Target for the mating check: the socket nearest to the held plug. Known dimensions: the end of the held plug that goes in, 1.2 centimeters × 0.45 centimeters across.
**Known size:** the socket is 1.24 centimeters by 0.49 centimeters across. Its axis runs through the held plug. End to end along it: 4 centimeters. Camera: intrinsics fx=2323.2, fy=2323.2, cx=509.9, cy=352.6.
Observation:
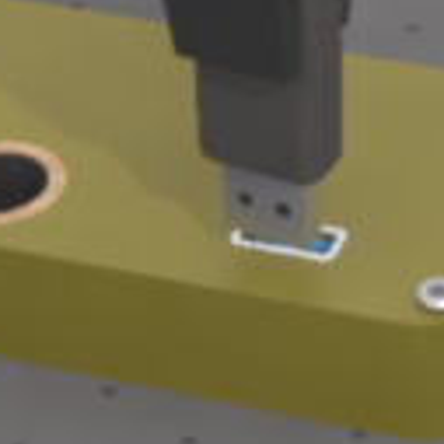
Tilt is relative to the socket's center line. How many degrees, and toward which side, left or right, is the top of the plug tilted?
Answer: 2 degrees, right
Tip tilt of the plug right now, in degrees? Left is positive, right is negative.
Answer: +2°
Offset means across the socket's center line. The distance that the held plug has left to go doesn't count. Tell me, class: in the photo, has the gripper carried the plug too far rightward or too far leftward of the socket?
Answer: It has carried it too far leftward.
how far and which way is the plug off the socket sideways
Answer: 1.9 mm left
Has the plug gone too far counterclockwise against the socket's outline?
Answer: No
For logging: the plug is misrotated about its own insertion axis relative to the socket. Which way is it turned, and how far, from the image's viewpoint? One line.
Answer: clockwise 7 degrees
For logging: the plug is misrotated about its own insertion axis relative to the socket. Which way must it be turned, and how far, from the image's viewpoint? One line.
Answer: counterclockwise 7 degrees
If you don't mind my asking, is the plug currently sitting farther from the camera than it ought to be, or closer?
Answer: closer
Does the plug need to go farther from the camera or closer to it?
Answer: Farther from the camera, by 3.7 mm.
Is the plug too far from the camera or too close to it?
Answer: Too close to the camera, by 3.7 mm.
